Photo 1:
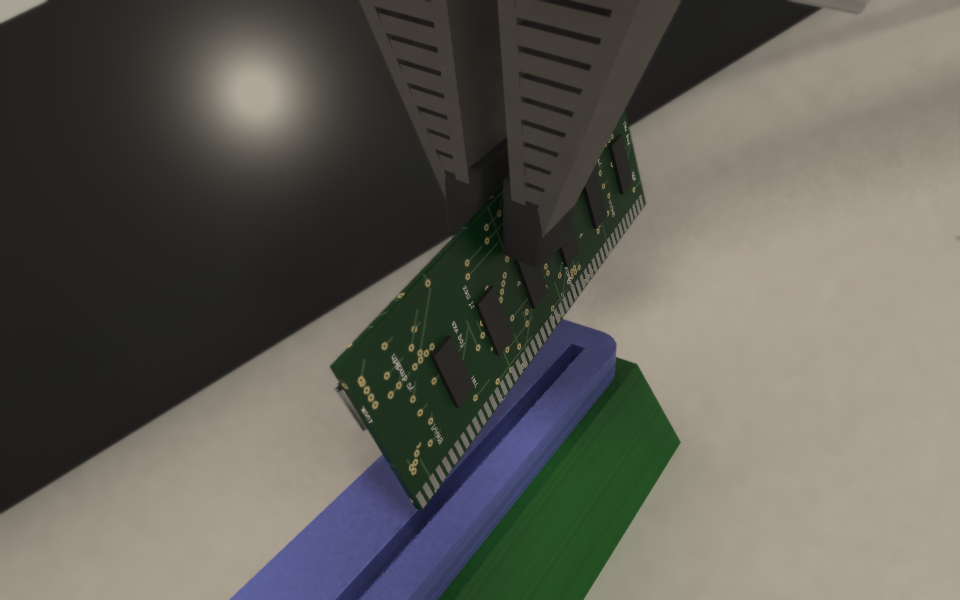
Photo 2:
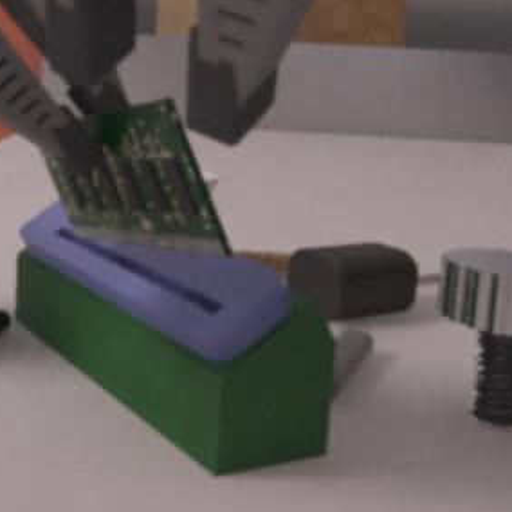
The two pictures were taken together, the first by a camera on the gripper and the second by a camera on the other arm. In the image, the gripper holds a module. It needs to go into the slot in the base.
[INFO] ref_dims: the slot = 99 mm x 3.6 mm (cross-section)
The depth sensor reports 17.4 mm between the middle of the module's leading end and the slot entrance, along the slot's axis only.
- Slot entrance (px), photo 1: (462, 471)
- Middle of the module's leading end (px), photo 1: (550, 330)
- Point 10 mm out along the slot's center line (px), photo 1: (458, 435)
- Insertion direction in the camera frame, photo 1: [0.06, 0.84, 0.54]
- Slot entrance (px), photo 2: (126, 262)
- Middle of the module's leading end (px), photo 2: (140, 244)
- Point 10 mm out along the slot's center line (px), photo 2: (111, 235)
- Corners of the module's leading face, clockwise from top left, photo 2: (78, 237), (83, 235), (228, 254), (222, 257)
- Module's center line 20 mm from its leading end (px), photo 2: (111, 172)
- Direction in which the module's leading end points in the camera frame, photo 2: [0.37, 0.92, 0.13]
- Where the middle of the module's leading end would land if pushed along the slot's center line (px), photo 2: (169, 296)
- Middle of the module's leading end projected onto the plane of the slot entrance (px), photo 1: (551, 392)
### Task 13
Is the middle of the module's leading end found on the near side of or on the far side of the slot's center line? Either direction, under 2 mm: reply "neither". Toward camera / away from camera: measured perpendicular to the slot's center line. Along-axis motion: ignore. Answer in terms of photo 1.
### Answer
Far side
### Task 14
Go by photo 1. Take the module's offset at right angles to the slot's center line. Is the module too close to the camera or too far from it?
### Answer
Too far
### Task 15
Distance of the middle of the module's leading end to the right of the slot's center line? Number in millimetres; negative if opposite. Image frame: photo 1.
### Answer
19.9
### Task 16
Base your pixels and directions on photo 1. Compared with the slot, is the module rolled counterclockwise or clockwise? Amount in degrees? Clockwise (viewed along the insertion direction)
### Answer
1° clockwise
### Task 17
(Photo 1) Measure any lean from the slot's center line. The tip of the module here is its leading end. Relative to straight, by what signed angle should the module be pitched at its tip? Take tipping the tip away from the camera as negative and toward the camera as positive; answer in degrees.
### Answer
+3°
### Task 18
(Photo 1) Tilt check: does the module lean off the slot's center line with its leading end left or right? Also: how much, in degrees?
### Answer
15° right
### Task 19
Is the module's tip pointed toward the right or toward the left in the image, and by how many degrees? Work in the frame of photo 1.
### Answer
Toward the right, 15°
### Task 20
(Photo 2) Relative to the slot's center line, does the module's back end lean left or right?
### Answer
Right
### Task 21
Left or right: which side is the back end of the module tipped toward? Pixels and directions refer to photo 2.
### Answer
Right
